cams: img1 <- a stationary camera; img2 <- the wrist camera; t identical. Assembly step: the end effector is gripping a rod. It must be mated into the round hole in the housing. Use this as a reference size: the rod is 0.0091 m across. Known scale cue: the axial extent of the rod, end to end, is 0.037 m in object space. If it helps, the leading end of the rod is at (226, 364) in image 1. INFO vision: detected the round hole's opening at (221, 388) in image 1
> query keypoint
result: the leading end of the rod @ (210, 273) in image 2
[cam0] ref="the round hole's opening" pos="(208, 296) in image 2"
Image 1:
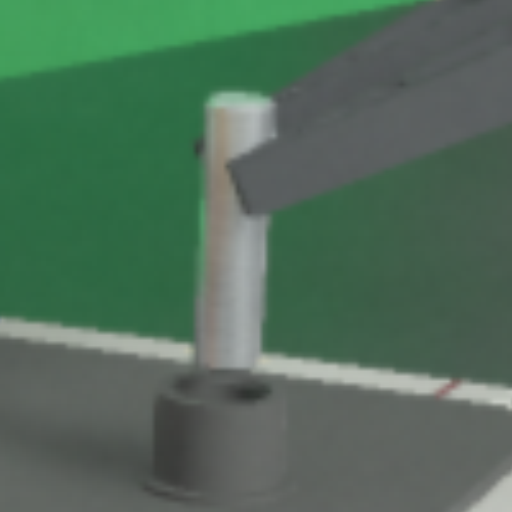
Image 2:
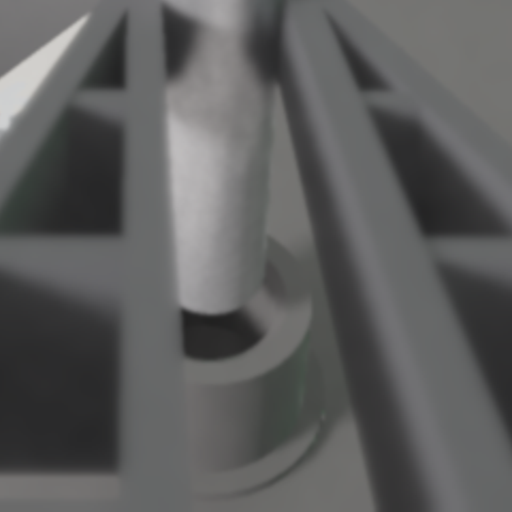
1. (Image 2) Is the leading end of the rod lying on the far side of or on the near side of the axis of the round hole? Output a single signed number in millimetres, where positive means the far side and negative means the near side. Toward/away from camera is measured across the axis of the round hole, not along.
0

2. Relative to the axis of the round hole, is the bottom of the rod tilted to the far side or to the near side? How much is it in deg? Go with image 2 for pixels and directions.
0°
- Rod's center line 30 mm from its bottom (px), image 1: (237, 152)
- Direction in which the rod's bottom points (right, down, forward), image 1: [-0.10, 0.97, 0.23]
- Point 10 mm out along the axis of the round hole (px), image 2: (211, 218)
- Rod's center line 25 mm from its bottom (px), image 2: (219, 56)
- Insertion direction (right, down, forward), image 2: [0.00, 0.81, 0.59]
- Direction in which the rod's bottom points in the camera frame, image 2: [0.00, 0.80, 0.59]
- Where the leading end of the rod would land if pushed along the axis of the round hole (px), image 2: (208, 301)
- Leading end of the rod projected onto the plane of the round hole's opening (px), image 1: (224, 388)
